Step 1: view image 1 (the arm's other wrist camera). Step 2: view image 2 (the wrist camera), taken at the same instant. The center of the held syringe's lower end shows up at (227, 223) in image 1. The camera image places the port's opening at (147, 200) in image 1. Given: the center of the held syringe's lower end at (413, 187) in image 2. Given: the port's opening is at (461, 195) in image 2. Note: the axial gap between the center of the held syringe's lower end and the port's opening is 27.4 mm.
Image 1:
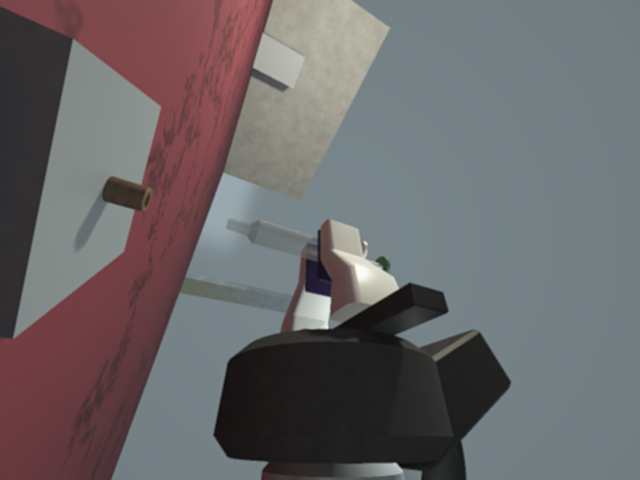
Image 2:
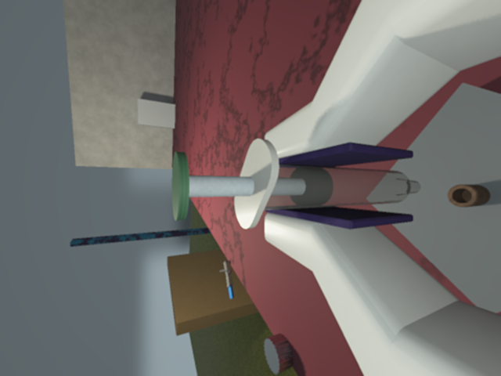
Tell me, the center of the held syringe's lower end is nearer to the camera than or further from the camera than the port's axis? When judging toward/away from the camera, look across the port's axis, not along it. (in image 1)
further
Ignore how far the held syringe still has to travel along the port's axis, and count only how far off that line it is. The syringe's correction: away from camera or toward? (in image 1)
Toward the camera.
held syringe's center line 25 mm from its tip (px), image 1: (285, 240)
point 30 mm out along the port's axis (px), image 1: (234, 225)
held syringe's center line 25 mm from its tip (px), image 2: (364, 186)
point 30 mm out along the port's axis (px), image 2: (418, 197)
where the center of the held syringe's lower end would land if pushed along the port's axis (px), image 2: (452, 187)
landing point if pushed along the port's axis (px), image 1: (150, 200)
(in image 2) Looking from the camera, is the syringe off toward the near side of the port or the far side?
Far side
